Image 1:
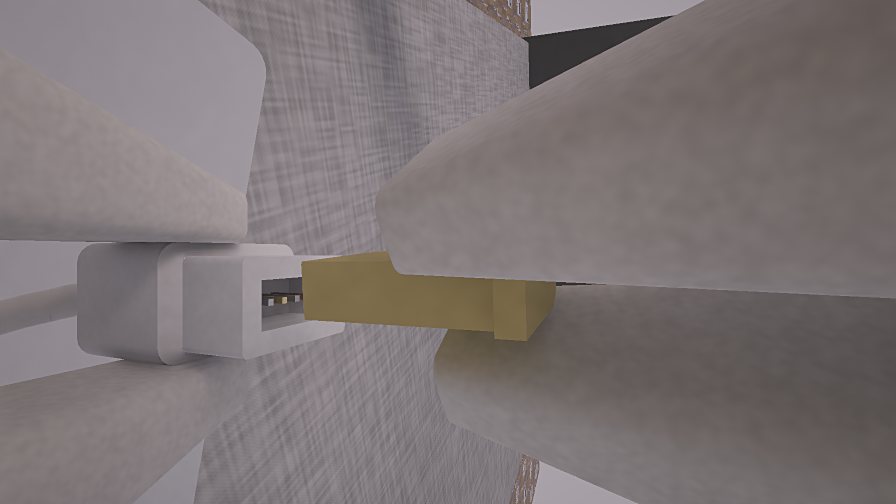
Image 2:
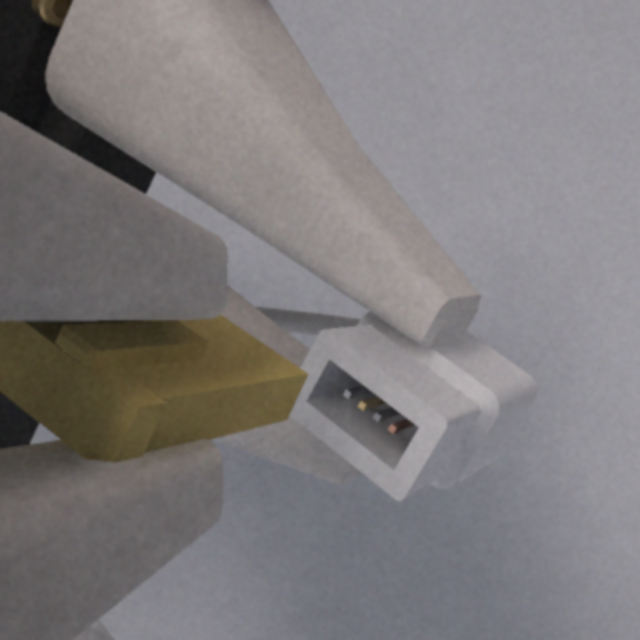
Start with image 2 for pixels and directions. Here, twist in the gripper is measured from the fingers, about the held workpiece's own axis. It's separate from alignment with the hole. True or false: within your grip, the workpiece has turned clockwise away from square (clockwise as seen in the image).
True

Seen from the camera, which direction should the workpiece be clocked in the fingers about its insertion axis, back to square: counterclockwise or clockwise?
counterclockwise

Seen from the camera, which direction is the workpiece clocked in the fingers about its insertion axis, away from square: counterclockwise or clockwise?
clockwise

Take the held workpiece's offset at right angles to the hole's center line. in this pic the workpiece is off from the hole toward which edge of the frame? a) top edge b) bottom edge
a

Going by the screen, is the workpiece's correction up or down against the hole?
The correction is down on the screen.

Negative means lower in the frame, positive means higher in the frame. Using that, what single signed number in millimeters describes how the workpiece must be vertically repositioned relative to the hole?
-7 mm

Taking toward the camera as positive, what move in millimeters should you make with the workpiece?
3 mm

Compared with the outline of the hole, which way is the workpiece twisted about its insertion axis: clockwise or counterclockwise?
It's twisted counterclockwise.

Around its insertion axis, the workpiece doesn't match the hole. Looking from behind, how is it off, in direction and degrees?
Counter-clockwise by 4°
